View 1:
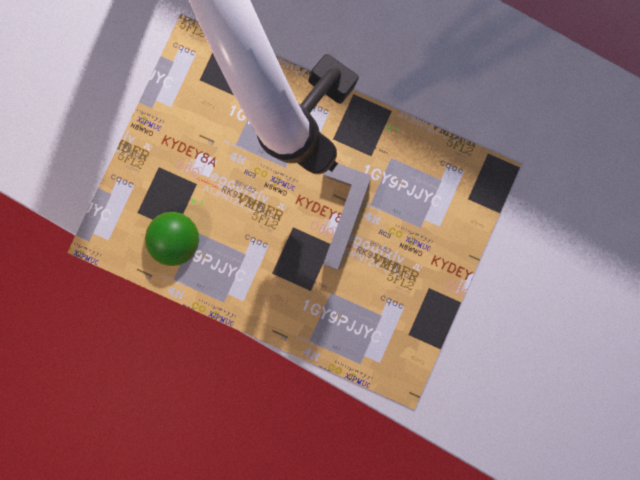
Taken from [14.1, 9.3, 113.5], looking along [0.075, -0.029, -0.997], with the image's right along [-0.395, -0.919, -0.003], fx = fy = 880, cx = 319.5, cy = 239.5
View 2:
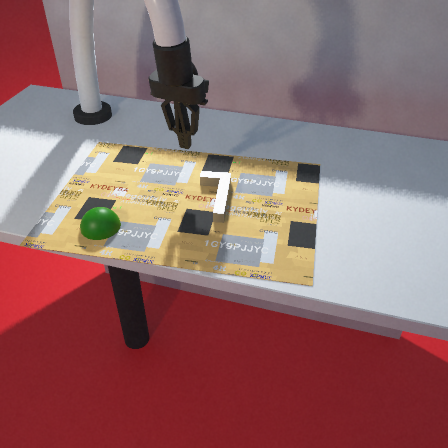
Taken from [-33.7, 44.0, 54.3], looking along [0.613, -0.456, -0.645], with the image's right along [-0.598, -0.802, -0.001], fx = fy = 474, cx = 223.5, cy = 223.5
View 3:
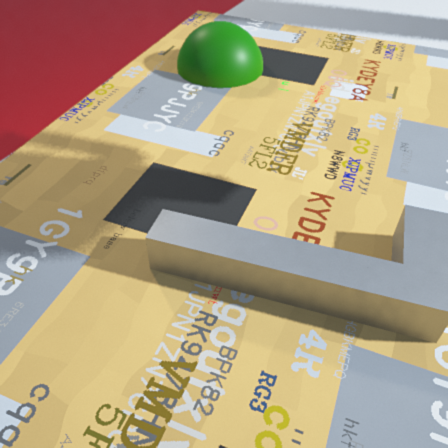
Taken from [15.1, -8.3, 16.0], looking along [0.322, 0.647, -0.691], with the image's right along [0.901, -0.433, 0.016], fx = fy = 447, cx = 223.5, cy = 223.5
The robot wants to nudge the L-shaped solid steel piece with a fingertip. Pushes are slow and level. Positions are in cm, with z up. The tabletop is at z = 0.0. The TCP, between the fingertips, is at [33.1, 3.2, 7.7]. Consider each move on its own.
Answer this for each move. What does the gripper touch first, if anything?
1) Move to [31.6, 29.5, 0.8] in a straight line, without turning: The dome
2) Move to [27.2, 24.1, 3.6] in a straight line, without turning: Nothing
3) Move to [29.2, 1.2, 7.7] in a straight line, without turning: Nothing
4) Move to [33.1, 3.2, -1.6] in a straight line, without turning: The table
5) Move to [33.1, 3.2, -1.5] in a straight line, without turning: The table
